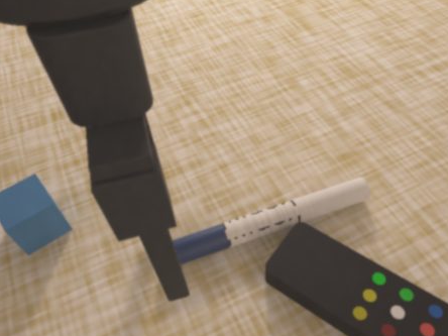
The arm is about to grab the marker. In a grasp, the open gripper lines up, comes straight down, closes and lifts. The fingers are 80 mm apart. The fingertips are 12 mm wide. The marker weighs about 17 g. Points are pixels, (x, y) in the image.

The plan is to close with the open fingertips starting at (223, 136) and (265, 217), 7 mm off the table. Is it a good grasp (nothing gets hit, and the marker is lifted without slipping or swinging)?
No.
